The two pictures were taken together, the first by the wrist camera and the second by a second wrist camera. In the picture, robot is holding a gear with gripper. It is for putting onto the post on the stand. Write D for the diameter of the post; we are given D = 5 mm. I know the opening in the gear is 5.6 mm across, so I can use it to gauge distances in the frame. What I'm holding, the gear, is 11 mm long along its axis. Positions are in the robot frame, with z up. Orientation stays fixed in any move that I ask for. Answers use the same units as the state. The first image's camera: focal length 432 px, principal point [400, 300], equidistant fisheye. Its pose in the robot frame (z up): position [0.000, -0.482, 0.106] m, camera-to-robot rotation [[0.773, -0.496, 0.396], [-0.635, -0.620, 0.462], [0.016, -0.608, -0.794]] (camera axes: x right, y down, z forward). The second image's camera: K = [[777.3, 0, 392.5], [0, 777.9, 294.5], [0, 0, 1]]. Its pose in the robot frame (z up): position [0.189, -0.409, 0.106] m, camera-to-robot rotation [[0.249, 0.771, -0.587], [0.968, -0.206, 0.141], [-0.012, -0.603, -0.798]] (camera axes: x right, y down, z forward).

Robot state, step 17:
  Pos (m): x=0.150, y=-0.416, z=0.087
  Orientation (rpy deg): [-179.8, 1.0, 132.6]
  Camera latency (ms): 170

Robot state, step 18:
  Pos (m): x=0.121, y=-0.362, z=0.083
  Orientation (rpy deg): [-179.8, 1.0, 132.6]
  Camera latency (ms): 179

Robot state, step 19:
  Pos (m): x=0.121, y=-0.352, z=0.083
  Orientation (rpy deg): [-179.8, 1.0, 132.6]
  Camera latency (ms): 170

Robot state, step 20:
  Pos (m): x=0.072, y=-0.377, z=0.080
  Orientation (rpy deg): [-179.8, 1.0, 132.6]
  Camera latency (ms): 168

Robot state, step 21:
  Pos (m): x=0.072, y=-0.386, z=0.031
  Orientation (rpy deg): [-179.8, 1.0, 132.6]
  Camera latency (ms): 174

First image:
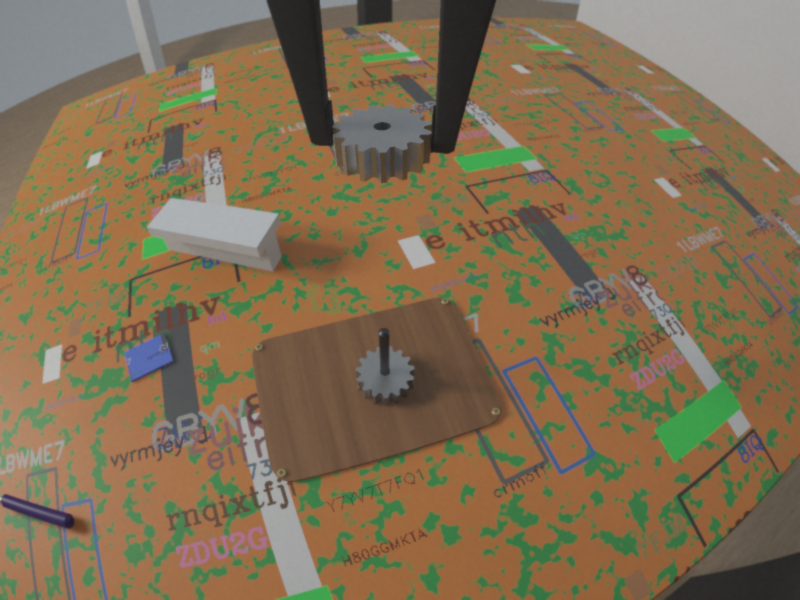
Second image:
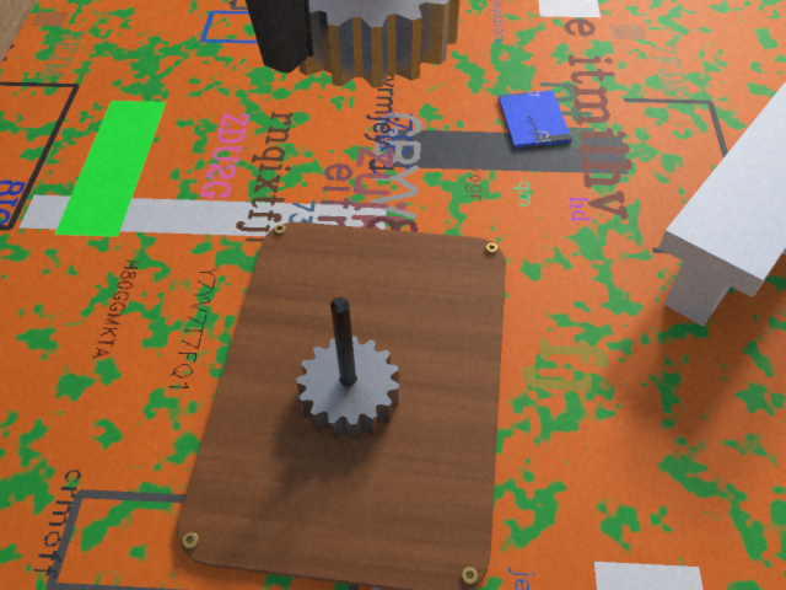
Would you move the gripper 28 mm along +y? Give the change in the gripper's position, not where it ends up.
x=0.000, y=0.028, z=0.000
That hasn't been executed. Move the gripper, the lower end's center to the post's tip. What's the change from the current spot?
x=-0.008, y=-0.009, z=-0.086
